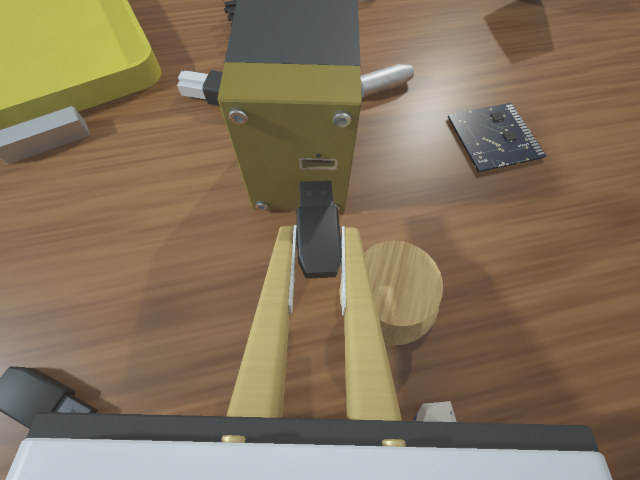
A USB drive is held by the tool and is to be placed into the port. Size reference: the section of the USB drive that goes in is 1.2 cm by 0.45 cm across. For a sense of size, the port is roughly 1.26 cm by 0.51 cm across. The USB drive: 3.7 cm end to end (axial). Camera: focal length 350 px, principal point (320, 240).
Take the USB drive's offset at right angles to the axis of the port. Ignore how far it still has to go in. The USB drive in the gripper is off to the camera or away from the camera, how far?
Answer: Away from the camera, 3 mm.

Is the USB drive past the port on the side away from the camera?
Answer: Yes

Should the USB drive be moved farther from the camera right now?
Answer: No

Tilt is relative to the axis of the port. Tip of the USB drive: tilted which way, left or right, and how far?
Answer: 4.4° to the left

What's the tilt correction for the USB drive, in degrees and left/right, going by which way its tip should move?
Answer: 4.4° right

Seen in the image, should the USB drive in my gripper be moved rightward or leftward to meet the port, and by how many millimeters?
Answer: Rightward, 1 mm

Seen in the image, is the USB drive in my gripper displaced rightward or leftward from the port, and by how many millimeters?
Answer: Leftward, 1 mm

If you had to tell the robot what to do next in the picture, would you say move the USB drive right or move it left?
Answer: I'd say move it right.

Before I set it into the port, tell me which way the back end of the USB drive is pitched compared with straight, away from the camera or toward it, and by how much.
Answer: Toward the camera by 2.0°

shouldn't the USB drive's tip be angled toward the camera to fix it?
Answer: yes

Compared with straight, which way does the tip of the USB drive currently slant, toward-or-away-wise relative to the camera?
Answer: Away from the camera
